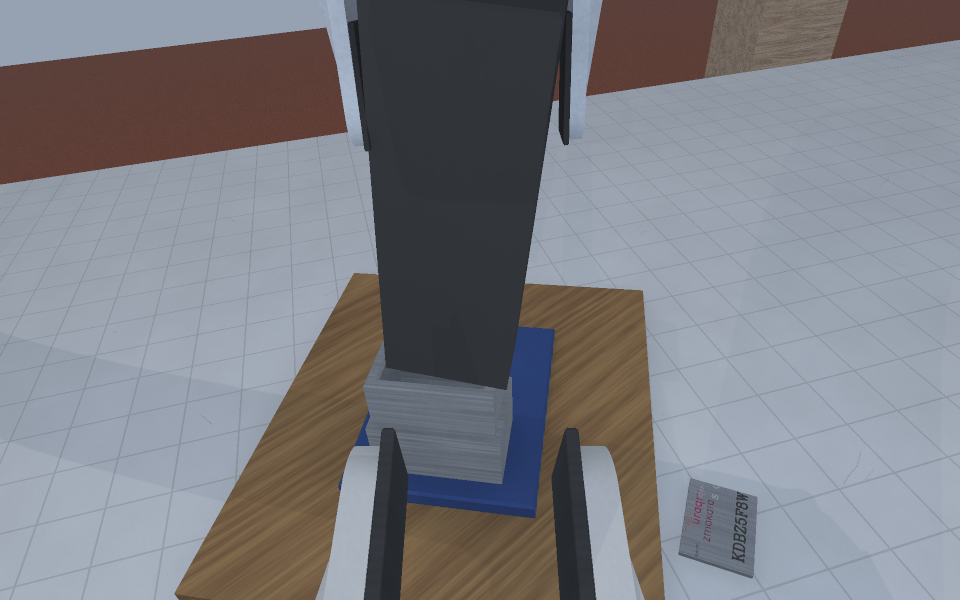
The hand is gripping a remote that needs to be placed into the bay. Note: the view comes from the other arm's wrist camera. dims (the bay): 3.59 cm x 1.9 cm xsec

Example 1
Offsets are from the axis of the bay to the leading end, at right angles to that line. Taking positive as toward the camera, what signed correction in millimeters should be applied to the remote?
-23.0 mm

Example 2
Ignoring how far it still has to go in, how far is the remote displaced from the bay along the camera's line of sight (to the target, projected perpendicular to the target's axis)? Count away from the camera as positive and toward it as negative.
-23.0 mm

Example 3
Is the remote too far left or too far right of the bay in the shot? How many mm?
Right, 5.5 mm

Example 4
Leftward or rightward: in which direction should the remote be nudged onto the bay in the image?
Leftward

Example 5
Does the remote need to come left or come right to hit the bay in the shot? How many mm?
Left, 5.5 mm

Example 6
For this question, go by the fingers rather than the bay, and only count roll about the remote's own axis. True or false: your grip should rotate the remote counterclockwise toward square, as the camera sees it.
True

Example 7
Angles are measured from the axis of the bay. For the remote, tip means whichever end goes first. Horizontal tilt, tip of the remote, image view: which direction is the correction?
Right

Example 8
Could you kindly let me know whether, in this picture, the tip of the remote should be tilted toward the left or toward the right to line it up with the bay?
The tip should be tilted toward the right.

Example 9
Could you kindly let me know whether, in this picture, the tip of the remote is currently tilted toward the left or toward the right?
The tip is tilted toward the left.

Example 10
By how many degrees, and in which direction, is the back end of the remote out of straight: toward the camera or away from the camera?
7°, toward the camera

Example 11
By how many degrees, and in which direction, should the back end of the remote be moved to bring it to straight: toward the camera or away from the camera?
7°, away from the camera

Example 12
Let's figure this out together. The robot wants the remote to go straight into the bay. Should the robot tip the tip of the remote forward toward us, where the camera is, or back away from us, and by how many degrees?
Forward toward us, 7 degrees.
